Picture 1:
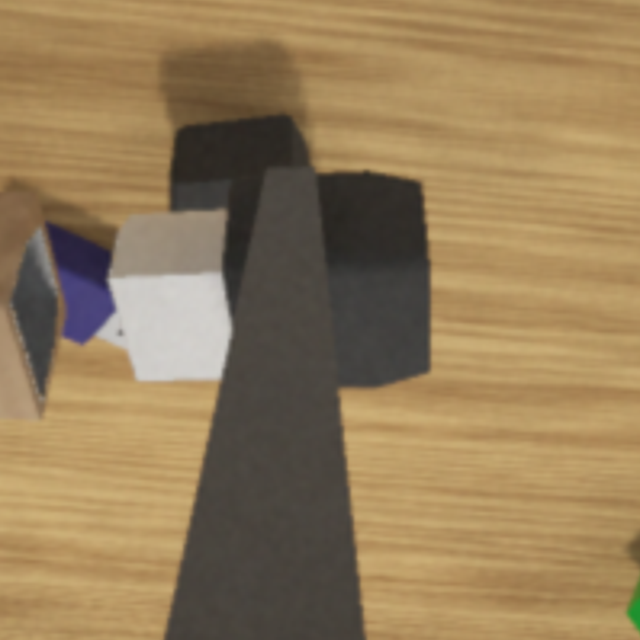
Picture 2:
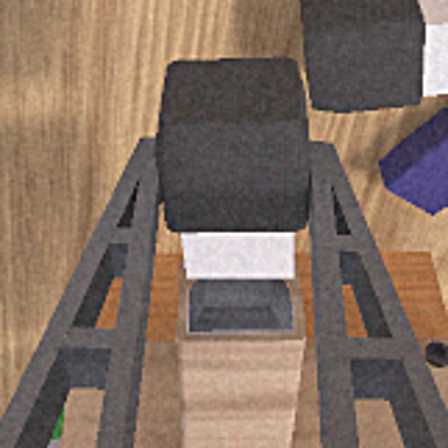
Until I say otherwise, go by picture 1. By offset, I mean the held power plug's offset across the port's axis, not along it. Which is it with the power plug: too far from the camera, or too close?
Too far from the camera, 1.7 mm.
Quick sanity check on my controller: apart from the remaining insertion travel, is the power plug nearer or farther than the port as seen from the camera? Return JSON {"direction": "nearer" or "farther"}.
{"direction": "farther"}
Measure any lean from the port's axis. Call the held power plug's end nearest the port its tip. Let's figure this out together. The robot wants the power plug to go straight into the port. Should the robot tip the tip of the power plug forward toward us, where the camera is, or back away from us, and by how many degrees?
Forward toward us, 2.8 degrees.
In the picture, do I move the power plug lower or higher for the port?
Move it lower in the picture.
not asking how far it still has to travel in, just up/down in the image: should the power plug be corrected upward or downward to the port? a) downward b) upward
a
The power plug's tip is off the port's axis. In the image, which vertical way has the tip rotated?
Down
